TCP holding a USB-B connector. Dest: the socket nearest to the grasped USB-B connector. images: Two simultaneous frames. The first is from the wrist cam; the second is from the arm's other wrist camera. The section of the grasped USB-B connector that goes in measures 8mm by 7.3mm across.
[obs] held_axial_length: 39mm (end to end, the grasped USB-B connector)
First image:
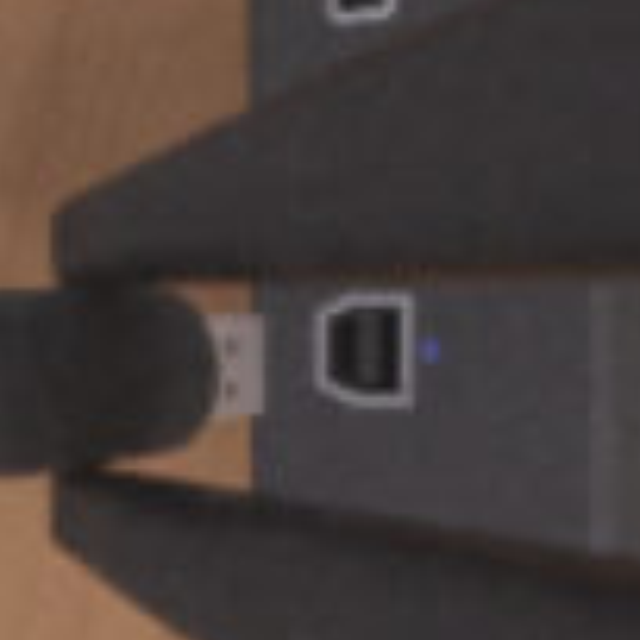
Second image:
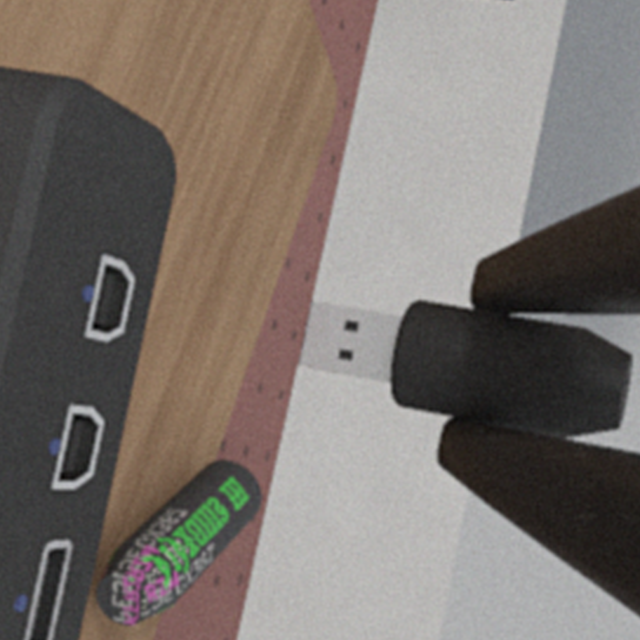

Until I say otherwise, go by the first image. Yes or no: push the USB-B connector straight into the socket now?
Yes. It's lined up and straight, so guide it straight in.

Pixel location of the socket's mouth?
[364, 349]

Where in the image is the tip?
[224, 363]

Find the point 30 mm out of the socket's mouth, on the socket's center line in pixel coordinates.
[208, 363]

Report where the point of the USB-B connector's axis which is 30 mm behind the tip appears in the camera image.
[21, 382]

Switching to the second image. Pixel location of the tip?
[313, 335]

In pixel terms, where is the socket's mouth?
[111, 300]

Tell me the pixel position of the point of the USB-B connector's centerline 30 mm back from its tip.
[549, 378]

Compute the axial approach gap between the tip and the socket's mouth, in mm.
27 mm

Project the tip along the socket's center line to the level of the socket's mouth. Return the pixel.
[111, 299]

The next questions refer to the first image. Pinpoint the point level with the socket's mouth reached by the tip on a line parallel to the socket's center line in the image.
[365, 351]
